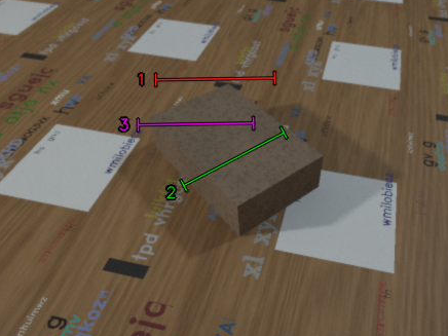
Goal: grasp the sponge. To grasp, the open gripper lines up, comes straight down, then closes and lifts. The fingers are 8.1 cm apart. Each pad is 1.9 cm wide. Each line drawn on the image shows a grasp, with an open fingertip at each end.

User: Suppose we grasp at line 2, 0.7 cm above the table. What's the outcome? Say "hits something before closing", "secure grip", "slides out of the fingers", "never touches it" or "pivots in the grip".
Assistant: secure grip
